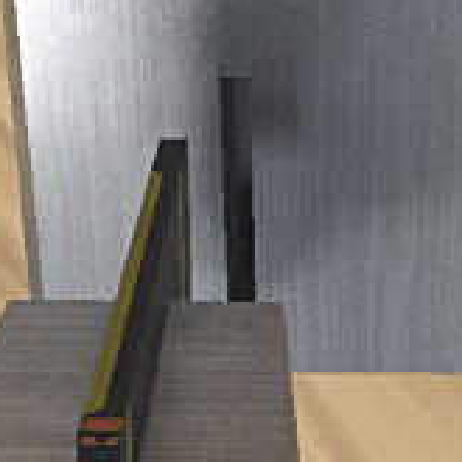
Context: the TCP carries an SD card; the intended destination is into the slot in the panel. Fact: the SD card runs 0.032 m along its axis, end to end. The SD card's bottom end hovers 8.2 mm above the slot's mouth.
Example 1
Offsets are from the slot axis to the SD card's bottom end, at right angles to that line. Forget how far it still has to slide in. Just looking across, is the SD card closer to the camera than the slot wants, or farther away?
farther away
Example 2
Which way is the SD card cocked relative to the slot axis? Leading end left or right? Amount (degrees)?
0 degrees
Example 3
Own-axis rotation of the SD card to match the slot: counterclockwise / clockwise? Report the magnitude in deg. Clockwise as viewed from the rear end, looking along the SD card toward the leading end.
0 degrees
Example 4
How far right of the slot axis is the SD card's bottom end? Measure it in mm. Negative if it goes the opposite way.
-4
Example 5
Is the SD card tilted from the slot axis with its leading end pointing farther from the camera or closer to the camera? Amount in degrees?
farther, 3 degrees
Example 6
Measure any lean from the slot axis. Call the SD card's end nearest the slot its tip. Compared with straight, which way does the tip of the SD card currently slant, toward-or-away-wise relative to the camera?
Away from the camera
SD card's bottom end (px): (178,277)
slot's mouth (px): (238,207)
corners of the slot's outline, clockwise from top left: (219,76), (250,77), (256,328), (227,328)
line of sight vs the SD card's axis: 34 degrees
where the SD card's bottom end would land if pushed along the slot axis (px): (190,217)
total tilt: 3 degrees
